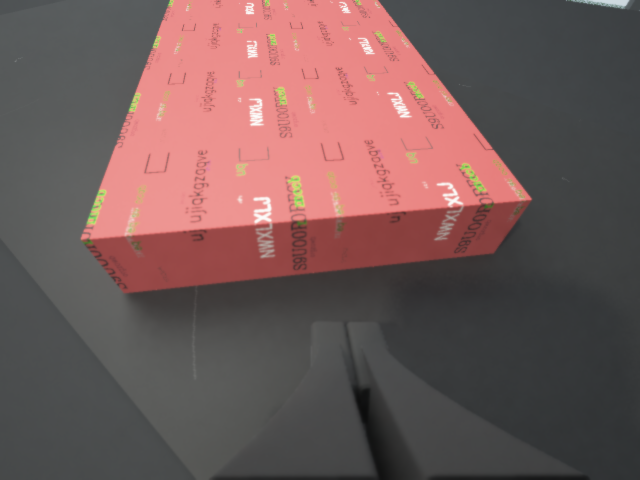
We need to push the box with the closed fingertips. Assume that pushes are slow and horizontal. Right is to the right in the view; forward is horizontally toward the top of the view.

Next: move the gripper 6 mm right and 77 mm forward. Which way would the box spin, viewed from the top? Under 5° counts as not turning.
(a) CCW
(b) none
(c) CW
a

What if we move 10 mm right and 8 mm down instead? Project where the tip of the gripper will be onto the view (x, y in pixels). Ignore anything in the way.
[375, 348]
